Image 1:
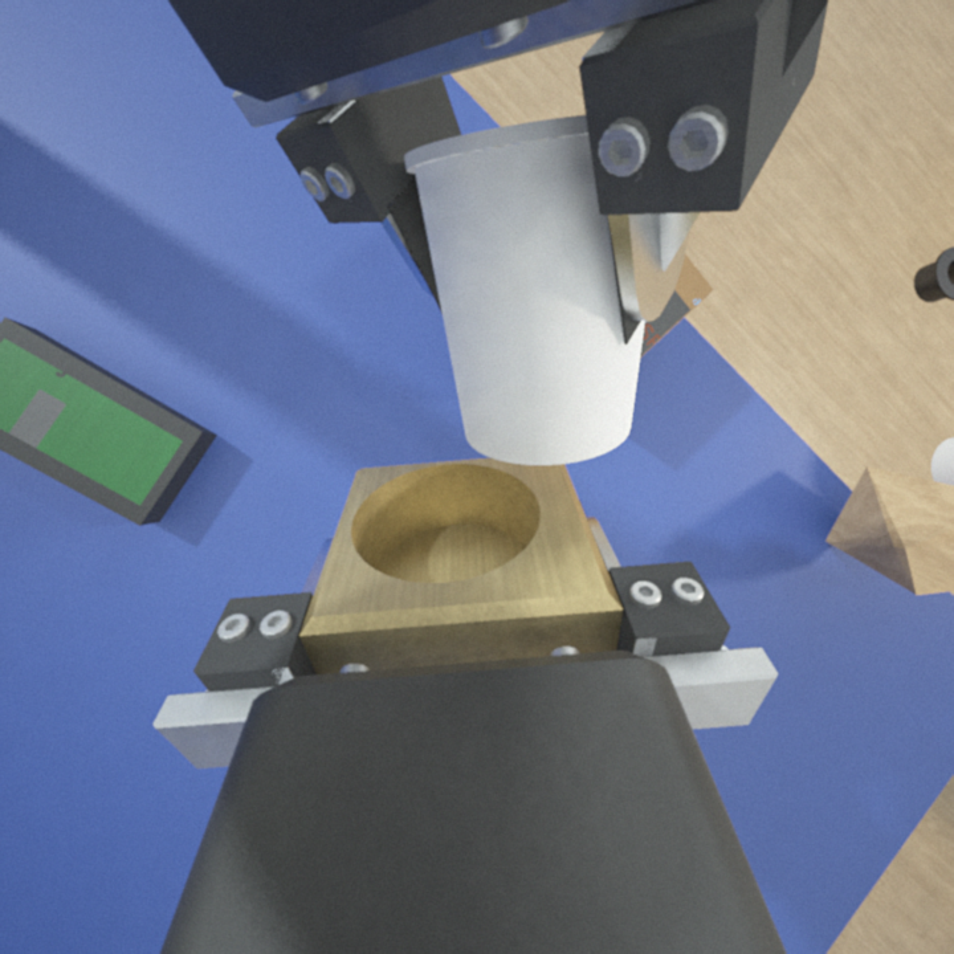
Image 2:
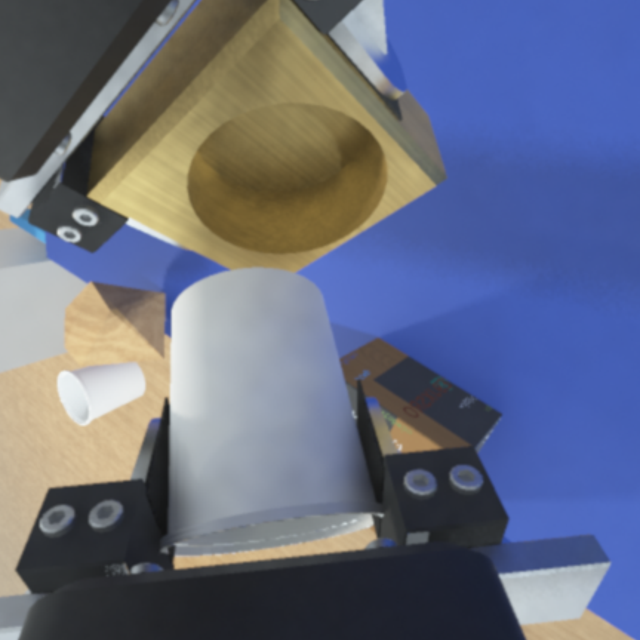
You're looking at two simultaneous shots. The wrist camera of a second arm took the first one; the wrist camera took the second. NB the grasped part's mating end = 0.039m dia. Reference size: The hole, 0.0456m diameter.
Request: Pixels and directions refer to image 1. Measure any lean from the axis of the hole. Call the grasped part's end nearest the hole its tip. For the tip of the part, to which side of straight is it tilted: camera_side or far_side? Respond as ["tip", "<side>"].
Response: ["tip", "camera_side"]
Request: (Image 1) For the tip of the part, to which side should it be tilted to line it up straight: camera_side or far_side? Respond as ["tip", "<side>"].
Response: ["tip", "far_side"]
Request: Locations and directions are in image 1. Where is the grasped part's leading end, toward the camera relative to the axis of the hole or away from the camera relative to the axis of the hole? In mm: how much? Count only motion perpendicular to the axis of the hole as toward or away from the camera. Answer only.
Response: 12 mm away
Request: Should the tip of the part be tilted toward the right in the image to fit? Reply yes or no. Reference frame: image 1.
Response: no
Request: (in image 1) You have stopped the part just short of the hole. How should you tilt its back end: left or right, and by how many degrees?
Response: Right, 2°
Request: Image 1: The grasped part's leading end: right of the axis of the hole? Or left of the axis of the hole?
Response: Right
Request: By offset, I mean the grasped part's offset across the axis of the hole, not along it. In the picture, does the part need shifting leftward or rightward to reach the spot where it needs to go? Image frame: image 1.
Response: It needs shifting leftward.
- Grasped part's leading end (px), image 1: (545, 424)
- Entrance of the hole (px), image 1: (446, 513)
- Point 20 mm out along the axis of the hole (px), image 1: (436, 440)
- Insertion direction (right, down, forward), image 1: [0.07, 0.83, 0.55]
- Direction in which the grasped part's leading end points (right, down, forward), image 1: [0.11, 0.85, 0.52]
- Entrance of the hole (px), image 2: (288, 191)
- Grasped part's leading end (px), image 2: (249, 313)
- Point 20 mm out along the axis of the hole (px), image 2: (296, 262)
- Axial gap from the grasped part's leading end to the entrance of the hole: 16 mm
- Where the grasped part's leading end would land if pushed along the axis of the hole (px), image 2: (246, 262)
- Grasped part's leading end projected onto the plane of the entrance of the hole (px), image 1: (544, 480)
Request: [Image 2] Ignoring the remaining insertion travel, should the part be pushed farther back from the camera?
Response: No.
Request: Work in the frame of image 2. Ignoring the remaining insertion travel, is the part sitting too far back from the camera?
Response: Yes.
